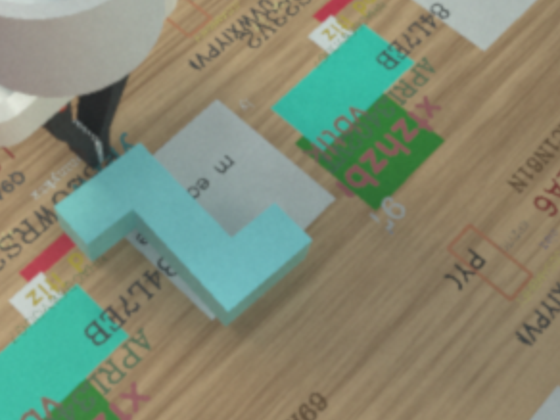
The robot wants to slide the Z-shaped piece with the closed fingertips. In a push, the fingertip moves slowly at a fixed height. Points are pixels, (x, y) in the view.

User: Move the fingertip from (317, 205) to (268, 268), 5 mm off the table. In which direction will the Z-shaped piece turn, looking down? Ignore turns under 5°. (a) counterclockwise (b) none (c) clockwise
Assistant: c
